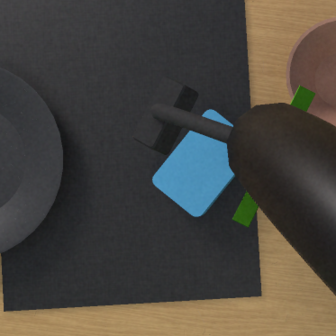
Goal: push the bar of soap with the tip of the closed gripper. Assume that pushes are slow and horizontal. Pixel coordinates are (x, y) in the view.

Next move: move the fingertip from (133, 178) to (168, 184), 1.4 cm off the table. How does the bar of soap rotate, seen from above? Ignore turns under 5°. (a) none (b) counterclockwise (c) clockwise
b
